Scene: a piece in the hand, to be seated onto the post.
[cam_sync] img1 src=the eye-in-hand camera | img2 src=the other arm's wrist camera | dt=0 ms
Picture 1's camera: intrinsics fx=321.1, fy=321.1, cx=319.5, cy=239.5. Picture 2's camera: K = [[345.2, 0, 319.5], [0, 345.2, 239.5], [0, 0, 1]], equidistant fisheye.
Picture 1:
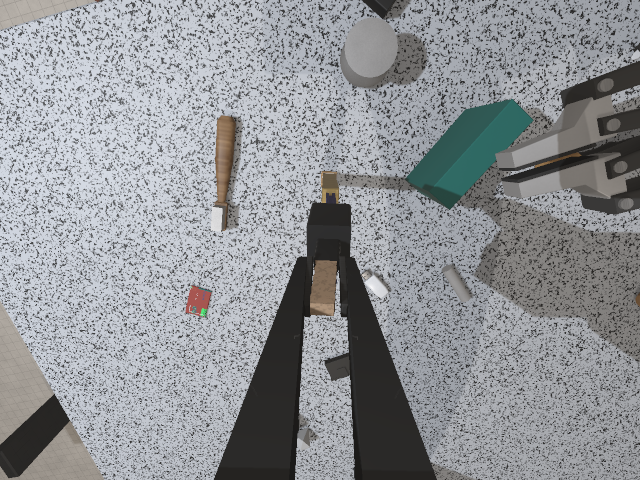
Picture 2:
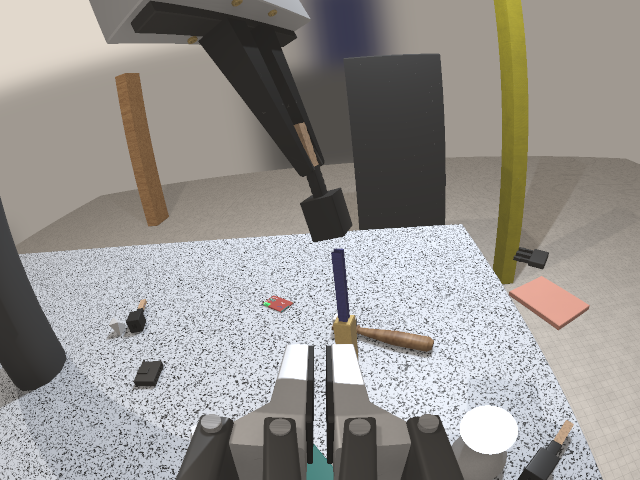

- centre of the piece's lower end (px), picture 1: [330, 220]
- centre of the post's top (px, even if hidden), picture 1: [331, 213]
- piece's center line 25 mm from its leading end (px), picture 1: [327, 251]
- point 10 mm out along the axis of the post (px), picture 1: [332, 218]
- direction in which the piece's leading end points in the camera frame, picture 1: [0.08, -0.51, 0.86]
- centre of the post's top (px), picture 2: [337, 250]
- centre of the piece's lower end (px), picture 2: [333, 233]
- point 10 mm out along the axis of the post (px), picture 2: [335, 232]
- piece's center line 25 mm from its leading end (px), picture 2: [317, 185]
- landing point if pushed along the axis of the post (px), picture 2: [335, 250]
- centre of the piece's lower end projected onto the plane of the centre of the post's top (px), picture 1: [330, 215]
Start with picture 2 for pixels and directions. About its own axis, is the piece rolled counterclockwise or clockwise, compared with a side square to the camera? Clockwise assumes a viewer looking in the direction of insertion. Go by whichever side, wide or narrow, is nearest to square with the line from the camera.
clockwise
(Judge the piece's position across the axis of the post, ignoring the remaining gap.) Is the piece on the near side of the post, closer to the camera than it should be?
No
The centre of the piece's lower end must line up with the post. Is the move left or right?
right
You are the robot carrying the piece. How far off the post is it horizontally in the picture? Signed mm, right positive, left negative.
-1.2 mm
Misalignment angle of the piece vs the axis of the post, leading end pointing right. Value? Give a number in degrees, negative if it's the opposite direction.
11.5
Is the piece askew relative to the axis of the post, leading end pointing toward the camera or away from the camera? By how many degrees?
7.8° toward
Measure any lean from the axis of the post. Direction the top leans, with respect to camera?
Away from the camera.
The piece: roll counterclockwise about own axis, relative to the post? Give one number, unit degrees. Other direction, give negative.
1.3
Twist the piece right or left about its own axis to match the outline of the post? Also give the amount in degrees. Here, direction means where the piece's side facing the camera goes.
1.3° left
